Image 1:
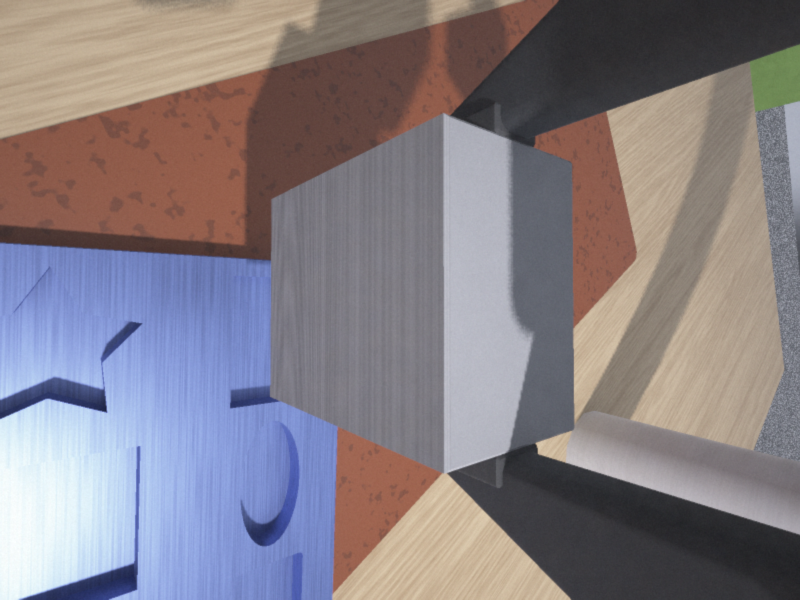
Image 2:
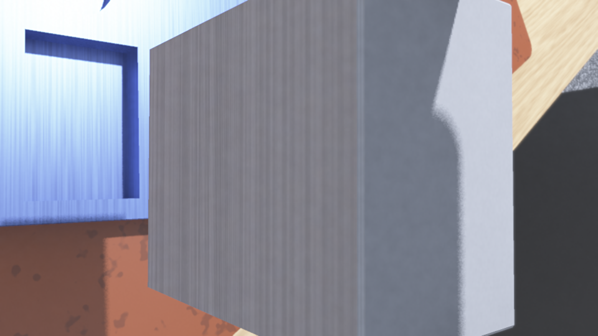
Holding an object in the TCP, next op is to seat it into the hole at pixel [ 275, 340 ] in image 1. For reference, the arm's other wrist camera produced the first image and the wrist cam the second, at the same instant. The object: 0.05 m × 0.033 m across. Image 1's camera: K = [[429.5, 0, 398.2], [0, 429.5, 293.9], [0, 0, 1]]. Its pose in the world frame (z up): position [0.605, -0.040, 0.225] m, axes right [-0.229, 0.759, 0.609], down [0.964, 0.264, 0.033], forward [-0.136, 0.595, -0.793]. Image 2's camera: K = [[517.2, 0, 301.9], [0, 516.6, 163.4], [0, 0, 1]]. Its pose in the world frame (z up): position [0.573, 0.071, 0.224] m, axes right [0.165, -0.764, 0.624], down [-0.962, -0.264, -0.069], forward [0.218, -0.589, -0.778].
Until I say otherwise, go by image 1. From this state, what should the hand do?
Swing the object's rear end 3 degrees down in the image, pivoting on its leading end. Move the object 17 mm down in the image and 15 mm away from the camera. Then push it straight in.
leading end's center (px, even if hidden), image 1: (327, 298)
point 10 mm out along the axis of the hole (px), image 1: (284, 343)
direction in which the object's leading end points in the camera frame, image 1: [-0.62, 0.02, 0.79]
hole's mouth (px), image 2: (85, 118)
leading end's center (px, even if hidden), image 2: (216, 168)
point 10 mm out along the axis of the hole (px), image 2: (95, 113)
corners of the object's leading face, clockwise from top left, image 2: (151, 53), (273, 71), (273, 266), (149, 282)
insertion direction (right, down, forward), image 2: [-0.62, 0.07, 0.78]
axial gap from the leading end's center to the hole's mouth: 64 mm
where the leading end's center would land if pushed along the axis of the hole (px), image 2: (119, 180)
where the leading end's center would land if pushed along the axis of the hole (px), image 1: (250, 291)
